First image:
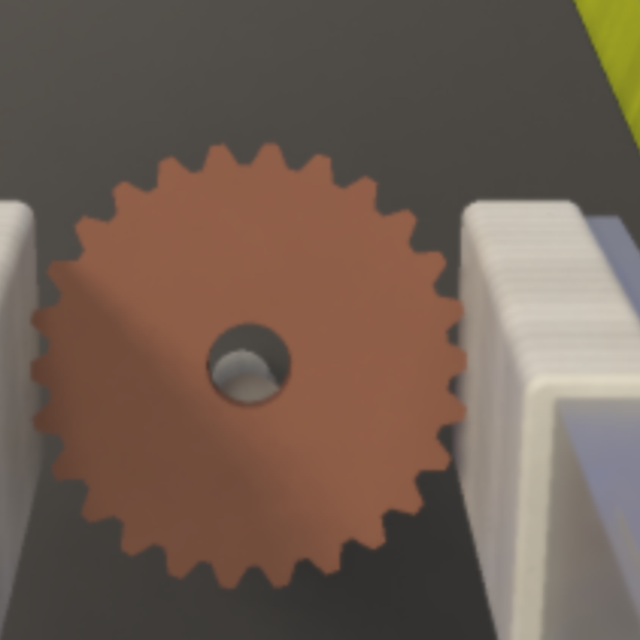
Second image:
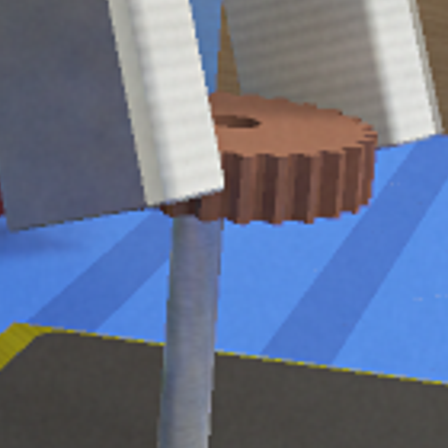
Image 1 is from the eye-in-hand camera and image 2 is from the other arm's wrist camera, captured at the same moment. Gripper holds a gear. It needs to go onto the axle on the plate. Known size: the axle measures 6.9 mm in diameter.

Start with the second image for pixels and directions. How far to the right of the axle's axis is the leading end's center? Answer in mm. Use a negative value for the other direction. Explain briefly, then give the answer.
Leading end at x=227, y=185, axle at x=200, y=181
Gap along the axis ≈ 0.5 mm
Pushed straight on, it lands at x=227, y=189
Its miss has a component of 27.3 px to the right
Scale that way ≈ 7.49 px/mm
Offset = 27.3 / 7.49 = 3.6 mm
=> 3.6
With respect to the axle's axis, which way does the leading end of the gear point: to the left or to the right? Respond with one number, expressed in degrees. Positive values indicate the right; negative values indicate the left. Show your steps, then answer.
Leading end at x=227, y=185
10 mm back along its center line: x=234, y=111
If it were straight, that would be at x=233, y=111
The difference has a component of 0.9 px to the right
At about 7.55 px/mm, that's 0.9 / 7.55 = 0.1 mm
Its back end leans asin(0.1 / 10) = 1° that way, so its leading end points to the left
=> -1
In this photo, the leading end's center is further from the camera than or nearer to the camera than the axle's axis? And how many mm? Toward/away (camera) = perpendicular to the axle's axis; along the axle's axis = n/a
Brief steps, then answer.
Leading end at x=227, y=185, axle at x=200, y=181
Gap along the axis ≈ 0.5 mm
Pushed straight on, it lands at x=227, y=189
Its miss has a component of 5.6 px nearer to the camera
Scale that way ≈ 1.94 px/mm
Offset = 5.6 / 1.94 = 2.9 mm
=> Nearer, 2.9 mm
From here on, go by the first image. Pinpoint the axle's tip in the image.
x=248, y=411
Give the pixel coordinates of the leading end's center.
x=249, y=360
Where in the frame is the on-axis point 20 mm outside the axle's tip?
x=252, y=430
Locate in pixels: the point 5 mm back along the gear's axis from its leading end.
x=249, y=363
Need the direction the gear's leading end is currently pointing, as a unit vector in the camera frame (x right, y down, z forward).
[-0.03, 0.01, 1.00]
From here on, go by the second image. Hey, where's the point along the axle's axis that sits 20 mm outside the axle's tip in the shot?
x=210, y=35
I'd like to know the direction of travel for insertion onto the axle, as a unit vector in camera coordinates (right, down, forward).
[-0.07, 0.99, 0.10]
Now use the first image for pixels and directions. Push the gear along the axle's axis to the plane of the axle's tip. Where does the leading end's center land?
x=249, y=360
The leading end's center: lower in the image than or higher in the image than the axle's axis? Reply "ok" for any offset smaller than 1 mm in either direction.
Higher
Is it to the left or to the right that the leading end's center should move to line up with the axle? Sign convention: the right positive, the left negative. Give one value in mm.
-0.1
